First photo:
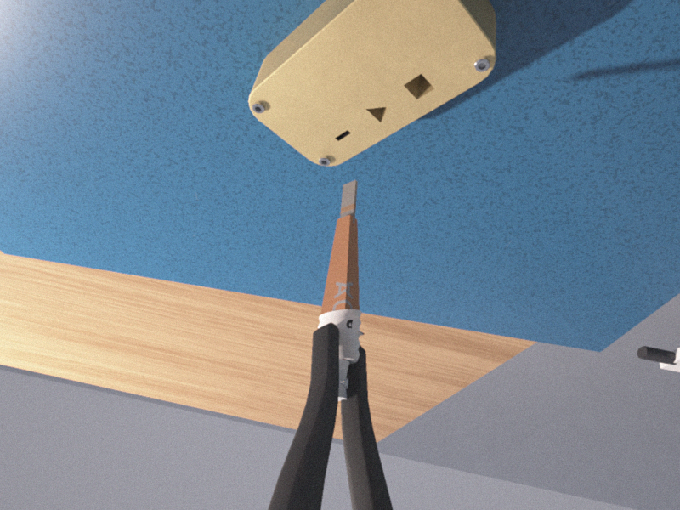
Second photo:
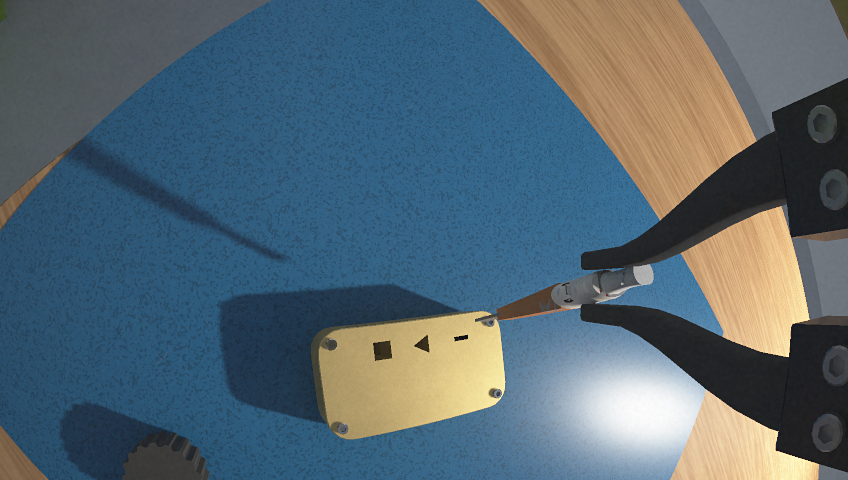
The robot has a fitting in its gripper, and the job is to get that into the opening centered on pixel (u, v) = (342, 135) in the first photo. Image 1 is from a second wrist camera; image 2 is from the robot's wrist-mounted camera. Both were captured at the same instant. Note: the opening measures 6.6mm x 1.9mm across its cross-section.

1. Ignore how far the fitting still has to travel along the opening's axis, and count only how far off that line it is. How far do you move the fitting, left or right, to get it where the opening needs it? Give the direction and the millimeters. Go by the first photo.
6.2 mm left

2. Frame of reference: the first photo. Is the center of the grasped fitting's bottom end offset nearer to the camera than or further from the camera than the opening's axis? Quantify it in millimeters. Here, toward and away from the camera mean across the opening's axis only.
Further, 4.3 mm

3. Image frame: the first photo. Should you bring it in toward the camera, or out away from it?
In toward the camera

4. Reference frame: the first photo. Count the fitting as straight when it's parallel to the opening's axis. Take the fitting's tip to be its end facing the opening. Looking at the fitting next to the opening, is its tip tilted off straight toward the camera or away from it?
Its tip is tilted off toward the camera.

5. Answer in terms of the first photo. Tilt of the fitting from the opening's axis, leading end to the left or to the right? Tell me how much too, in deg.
Left, 6°

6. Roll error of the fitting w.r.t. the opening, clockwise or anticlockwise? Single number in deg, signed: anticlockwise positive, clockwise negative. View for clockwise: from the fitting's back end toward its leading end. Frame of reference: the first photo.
-6

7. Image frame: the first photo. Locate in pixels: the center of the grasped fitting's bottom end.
x=350, y=183

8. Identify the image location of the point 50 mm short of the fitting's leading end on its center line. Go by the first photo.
x=339, y=318

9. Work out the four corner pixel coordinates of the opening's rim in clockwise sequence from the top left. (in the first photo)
x=334, y=138, x=347, y=130, x=351, y=133, x=338, y=141

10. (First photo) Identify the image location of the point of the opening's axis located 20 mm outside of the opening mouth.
x=333, y=176

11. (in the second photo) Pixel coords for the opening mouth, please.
x=461, y=338

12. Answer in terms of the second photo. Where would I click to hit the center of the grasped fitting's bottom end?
x=481, y=320

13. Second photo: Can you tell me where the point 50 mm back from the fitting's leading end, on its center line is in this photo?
x=574, y=294

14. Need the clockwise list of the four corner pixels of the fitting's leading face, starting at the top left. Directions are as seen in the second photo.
x=474, y=319, x=487, y=318, x=487, y=321, x=474, y=321

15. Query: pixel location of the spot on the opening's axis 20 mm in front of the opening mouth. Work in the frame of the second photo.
x=487, y=340

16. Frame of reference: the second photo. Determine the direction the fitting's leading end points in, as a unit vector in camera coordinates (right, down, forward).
[-0.39, 0.31, 0.87]

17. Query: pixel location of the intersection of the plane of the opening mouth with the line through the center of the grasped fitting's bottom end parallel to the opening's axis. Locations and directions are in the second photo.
x=458, y=320

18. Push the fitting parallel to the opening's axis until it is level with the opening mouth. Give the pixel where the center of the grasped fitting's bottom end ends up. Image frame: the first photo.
x=357, y=147
